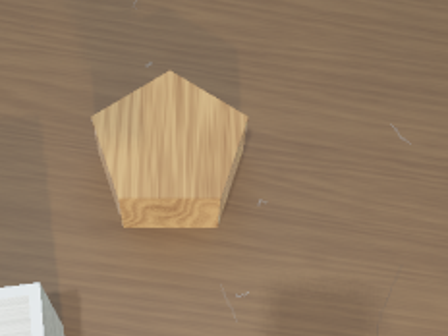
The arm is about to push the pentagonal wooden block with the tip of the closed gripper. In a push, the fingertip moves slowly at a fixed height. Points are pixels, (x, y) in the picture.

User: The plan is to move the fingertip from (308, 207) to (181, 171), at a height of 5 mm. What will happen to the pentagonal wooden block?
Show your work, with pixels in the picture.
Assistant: In the picture, it goes mostly left.
The center of mass is at (170, 155). Projected to the push's height, it's at (170, 166).
The push's line passes through the center of mass.
Pushing left, through the center of mass, slides it with almost no turn.
Answer: It slides along with almost no turn.
